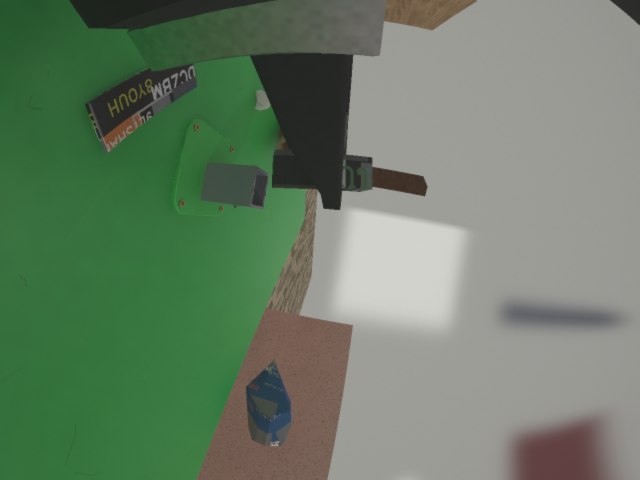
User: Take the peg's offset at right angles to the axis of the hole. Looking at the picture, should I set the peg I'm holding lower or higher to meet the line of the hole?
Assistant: lower

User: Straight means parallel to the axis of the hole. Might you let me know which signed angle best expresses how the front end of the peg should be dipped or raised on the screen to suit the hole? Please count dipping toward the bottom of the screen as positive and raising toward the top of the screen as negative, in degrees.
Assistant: -5°

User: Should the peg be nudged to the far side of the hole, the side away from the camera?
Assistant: Yes

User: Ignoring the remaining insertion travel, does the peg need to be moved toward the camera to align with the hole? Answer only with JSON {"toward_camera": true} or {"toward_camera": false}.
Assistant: {"toward_camera": false}

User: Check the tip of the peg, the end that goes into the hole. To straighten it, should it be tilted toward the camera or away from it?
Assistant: Away from it

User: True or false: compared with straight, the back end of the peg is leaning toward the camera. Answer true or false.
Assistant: false
